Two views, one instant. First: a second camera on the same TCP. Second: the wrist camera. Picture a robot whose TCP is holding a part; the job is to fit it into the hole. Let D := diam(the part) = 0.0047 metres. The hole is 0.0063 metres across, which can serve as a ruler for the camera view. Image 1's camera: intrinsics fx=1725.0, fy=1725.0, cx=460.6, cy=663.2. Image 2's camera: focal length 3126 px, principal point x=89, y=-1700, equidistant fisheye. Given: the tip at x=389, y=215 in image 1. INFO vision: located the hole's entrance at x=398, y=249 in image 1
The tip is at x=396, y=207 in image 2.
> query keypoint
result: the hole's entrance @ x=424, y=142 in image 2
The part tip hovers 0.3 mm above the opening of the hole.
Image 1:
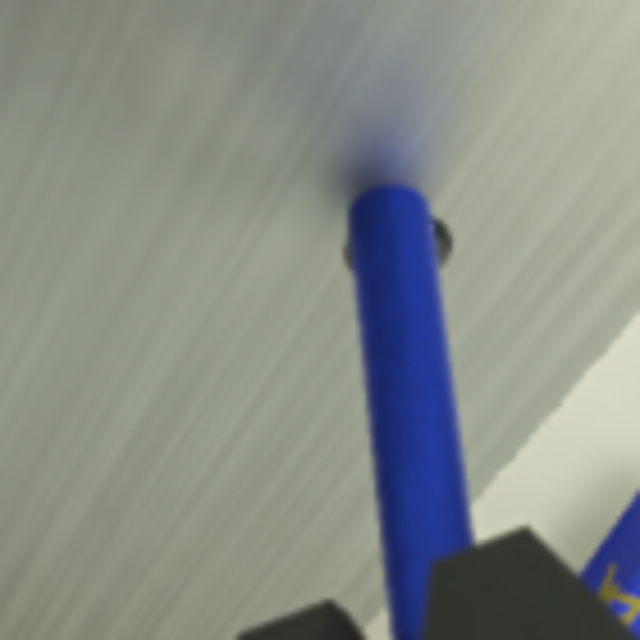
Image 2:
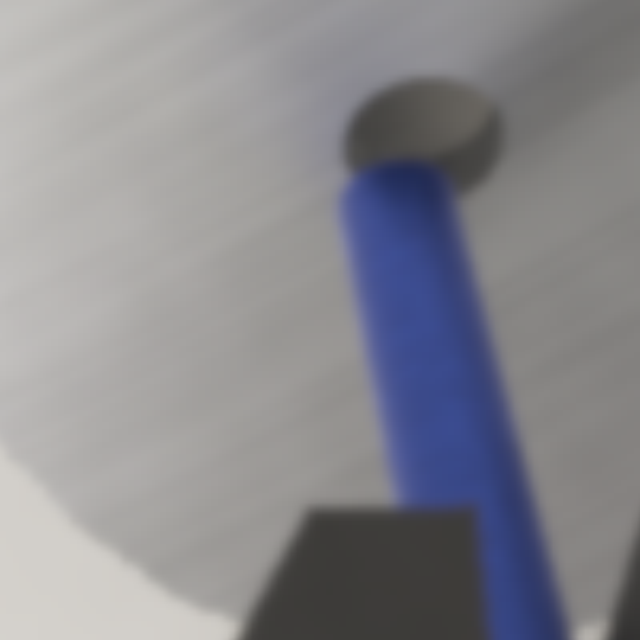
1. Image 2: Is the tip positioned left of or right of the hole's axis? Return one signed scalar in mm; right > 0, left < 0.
-1.4
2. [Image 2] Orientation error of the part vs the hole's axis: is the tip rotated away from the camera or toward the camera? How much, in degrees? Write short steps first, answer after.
If it were straight, the part would be seen about 35° from end-on
It's seen about 35° from end-on
Its back end leans 35 - 35 = 0°
=> 0 deg
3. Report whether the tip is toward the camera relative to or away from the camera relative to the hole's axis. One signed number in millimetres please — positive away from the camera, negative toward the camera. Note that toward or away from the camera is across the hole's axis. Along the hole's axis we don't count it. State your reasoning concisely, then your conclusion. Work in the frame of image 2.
Image 2: tip at x=396, y=207, hole at x=424, y=142
Image 1: tip at x=389, y=215, hole at x=398, y=249
Let g be the gap along the axis, d the offset away from image 2's camera, and s the offset to the right in image 2
s ≈ -1.4 mm
In image 2 it looks 2.4 mm out along the axis: 0.55 g + 0.83 d + 0.01 s = 2.4
In image 1 it looks -1.9 mm out along the axis: 0.74 g - 0.59 d + 0.34 s = -1.9
Solving: g = 0.3 mm, d = 2.7 mm
=> 2.7
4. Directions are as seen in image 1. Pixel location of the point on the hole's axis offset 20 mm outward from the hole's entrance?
x=448, y=539
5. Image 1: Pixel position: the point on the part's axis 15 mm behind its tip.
x=415, y=435
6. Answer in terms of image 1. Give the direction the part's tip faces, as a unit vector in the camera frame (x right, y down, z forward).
[-0.11, -0.87, 0.47]
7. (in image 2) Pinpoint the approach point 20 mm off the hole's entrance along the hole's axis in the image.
x=476, y=451
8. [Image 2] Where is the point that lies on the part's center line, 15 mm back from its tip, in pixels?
x=449, y=434
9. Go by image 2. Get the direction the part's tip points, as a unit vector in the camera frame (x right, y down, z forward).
[-0.04, 0.01, 1.00]
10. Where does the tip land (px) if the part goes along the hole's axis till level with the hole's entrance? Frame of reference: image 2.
x=396, y=203
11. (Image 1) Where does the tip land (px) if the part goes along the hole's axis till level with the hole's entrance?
x=388, y=211
